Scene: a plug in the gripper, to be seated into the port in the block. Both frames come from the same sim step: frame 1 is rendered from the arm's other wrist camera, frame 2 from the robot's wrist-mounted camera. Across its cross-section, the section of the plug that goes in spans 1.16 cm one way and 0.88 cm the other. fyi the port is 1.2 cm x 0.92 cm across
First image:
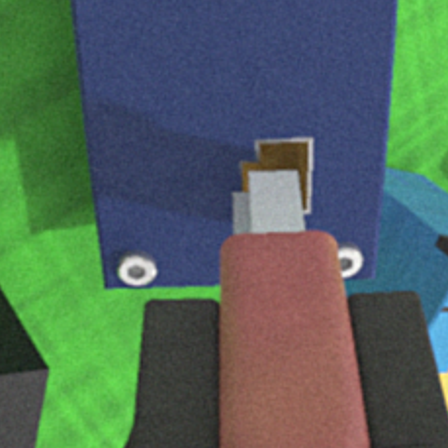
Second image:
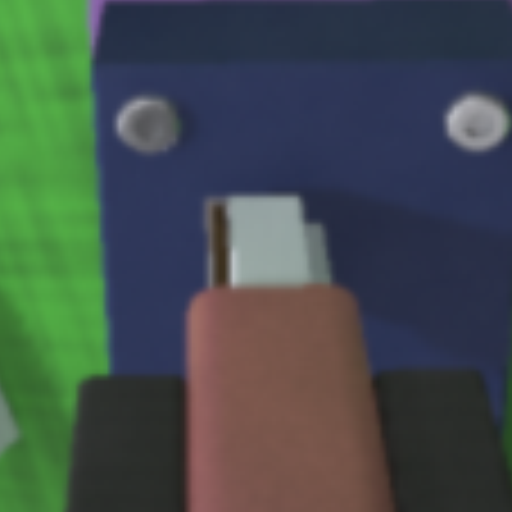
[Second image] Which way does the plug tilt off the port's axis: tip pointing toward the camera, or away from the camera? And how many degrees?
toward, 3°
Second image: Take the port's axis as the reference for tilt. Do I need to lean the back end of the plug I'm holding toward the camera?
Yes.
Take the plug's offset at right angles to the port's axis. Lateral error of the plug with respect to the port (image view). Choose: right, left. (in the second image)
Right
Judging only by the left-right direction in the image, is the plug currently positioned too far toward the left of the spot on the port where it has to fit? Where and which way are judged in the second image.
No
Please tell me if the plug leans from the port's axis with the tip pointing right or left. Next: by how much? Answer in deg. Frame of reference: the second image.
left, 1°
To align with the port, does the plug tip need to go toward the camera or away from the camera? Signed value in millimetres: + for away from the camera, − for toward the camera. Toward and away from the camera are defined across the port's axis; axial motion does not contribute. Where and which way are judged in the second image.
2.8
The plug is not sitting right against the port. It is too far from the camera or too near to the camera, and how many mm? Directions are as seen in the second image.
Too near to the camera, by 2.8 mm.
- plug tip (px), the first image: (273, 205)
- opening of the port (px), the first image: (283, 177)
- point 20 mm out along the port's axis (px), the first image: (296, 271)
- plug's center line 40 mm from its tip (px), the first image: (289, 418)
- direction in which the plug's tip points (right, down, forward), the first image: [0.01, -0.47, 0.88]
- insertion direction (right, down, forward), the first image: [-0.02, -0.51, 0.86]
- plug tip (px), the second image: (264, 245)
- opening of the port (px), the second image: (246, 254)
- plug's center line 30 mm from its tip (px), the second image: (283, 470)
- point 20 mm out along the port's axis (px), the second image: (249, 381)
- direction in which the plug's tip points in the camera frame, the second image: [0.01, -0.47, 0.88]
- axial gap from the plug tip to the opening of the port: 2.7 mm
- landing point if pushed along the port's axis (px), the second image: (263, 230)
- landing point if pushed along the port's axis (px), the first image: (271, 194)
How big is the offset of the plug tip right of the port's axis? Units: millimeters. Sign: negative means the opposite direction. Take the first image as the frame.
-2.0
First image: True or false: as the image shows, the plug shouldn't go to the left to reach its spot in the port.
True
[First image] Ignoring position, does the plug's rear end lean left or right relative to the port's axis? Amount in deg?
left, 1°
